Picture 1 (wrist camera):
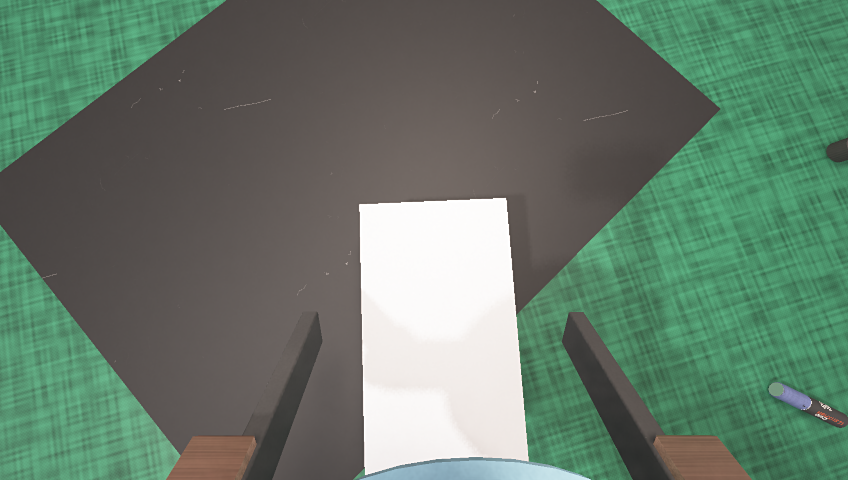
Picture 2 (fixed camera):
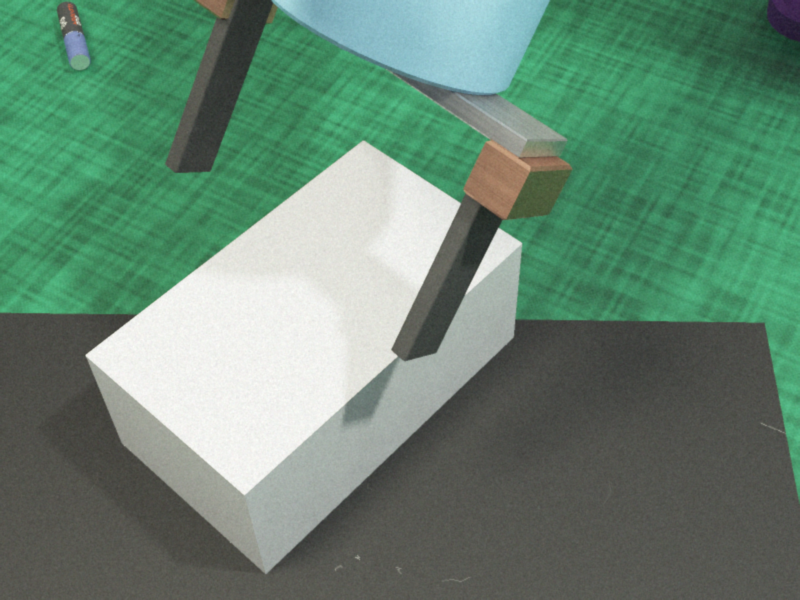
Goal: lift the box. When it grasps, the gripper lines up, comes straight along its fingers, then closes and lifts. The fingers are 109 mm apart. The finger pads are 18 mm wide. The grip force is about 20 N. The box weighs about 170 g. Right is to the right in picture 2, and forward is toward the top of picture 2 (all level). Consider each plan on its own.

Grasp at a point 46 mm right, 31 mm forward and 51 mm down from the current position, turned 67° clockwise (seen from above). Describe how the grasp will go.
A finger hits the box on the way in.

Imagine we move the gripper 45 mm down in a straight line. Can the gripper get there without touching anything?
Yes

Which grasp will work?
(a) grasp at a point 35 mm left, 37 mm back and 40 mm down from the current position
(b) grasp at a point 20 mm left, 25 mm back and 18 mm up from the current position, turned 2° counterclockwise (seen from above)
(a)

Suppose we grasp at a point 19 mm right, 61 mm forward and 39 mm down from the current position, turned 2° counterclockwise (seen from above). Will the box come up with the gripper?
No.

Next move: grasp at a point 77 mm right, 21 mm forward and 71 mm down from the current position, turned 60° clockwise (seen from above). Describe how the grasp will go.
It slips out as the fingers close.

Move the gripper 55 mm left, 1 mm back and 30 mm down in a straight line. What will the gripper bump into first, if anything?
The box

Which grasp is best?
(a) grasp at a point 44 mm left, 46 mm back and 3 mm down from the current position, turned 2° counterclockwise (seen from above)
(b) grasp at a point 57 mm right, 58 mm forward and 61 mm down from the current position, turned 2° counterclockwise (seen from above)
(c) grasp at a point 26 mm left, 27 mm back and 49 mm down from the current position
(c)

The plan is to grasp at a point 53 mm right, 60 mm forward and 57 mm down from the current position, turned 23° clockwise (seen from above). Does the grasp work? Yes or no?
No

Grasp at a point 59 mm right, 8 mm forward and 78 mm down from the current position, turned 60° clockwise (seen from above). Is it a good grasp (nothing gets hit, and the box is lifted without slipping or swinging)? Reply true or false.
false
